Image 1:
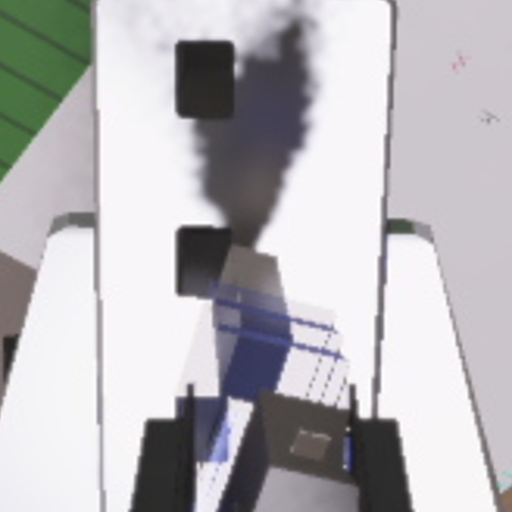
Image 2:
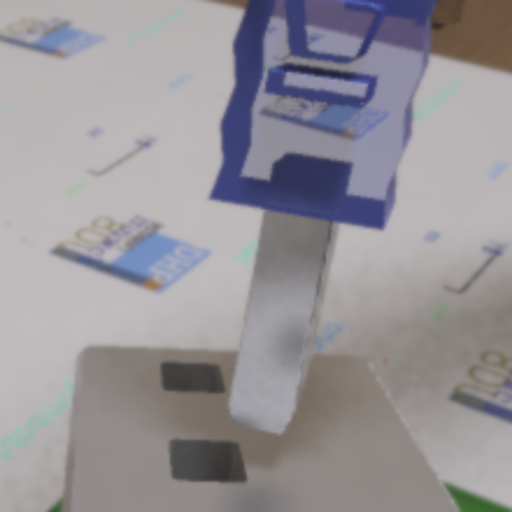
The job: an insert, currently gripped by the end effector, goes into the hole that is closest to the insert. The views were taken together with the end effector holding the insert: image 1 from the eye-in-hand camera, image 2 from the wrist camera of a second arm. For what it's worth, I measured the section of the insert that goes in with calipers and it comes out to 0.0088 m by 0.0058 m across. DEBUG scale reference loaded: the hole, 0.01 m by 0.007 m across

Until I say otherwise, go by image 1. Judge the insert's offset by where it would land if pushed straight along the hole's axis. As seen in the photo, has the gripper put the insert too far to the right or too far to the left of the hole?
It has put it too far to the right.

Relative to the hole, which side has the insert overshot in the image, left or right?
Right

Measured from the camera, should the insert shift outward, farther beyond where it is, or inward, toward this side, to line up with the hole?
Outward

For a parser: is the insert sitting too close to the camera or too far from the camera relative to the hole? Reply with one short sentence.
It is too close to the camera.

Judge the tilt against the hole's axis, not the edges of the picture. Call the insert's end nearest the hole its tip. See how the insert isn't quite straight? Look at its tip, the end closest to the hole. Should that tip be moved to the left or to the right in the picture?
Right

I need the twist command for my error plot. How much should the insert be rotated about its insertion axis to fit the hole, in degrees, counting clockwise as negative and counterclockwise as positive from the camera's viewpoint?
16°
